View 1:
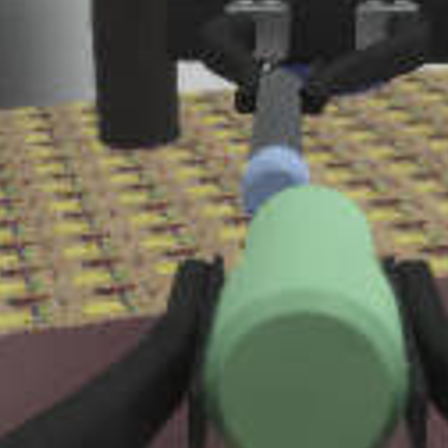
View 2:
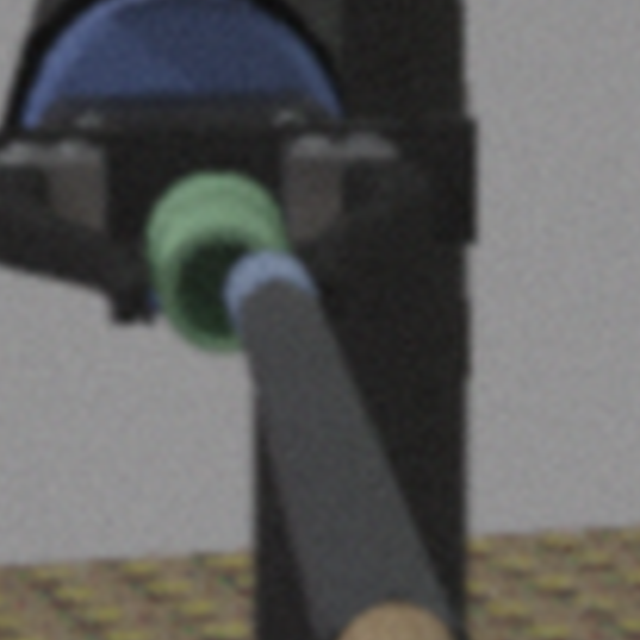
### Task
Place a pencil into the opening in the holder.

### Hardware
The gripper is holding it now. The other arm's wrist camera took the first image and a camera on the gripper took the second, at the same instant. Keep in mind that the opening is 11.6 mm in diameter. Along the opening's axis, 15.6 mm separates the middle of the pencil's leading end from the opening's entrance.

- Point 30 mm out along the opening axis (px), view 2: [231, 333]
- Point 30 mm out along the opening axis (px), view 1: [311, 185]
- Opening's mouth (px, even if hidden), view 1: [309, 247]
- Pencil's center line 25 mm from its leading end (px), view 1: [276, 163]
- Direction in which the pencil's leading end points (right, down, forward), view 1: [-0.02, 0.17, -0.98]
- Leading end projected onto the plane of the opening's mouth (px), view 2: [262, 271]

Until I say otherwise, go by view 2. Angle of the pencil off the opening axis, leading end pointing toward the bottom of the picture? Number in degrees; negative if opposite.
-3

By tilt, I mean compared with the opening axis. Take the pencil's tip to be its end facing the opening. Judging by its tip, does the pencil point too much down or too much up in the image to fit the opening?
up
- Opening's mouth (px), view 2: [224, 290]
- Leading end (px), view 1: [275, 196]
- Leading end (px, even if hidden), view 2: [268, 291]

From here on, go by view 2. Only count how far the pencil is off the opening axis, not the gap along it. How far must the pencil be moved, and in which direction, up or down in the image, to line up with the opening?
2 mm down

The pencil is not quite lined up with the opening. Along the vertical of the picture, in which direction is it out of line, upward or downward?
Upward

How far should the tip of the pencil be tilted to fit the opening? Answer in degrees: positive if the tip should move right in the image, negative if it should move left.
+2°

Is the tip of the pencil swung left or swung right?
It's swung left.
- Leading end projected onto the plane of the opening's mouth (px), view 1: [271, 229]
